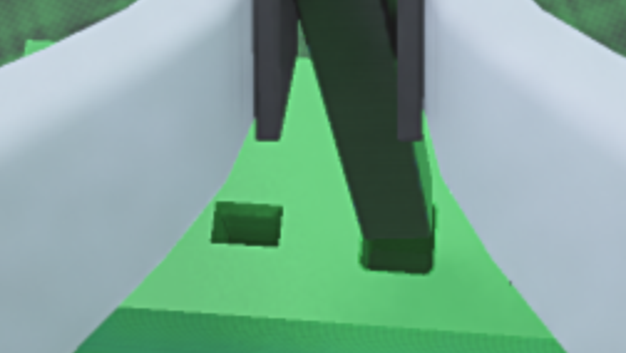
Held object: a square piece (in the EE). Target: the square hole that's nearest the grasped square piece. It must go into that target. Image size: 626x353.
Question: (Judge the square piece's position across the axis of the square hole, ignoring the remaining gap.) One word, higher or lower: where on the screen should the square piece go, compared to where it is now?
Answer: higher

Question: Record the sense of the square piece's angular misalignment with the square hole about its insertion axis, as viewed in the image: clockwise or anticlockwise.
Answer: anticlockwise

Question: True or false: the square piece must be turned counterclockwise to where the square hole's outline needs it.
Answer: False

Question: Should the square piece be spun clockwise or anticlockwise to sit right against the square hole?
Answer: clockwise

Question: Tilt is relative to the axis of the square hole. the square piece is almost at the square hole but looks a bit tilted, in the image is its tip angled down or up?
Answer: its tip is angled down.

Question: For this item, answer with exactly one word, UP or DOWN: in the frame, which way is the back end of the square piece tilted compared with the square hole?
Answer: UP

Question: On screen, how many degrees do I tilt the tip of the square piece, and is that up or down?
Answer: 7°, up

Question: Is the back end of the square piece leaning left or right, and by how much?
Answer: Left, 5°

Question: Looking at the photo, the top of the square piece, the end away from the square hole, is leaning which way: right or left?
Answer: left
